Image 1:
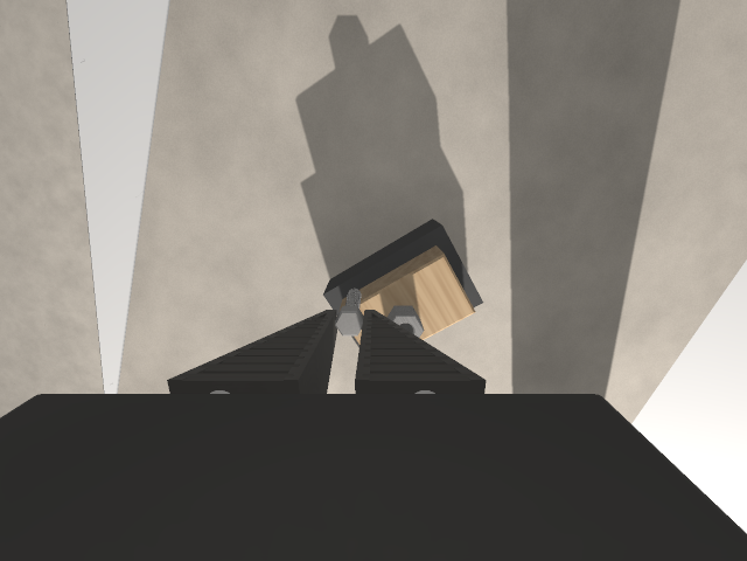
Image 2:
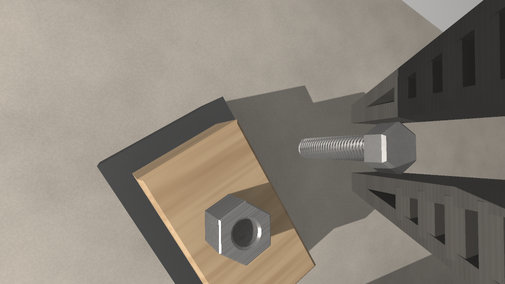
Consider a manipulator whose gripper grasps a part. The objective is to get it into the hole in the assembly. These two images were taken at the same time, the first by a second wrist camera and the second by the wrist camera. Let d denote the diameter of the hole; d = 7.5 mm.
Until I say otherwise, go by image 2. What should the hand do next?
Shift the part 26.7 mm down in the image and 11.6 mm closer to the camera. Then push it straight in.
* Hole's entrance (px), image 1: (405, 331)
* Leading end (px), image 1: (354, 294)
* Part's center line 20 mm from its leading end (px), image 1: (351, 311)
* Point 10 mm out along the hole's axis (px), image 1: (407, 341)
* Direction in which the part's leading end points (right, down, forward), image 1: [0.00, -0.31, 0.95]
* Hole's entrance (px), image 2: (246, 233)
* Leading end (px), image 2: (306, 148)
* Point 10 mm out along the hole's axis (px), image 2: (263, 244)
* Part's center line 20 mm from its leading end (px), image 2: (357, 148)
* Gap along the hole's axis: 1.6 mm
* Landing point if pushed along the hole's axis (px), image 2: (303, 148)
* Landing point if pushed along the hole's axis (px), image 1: (354, 293)
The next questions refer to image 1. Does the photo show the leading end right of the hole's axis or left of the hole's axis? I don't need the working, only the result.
Left
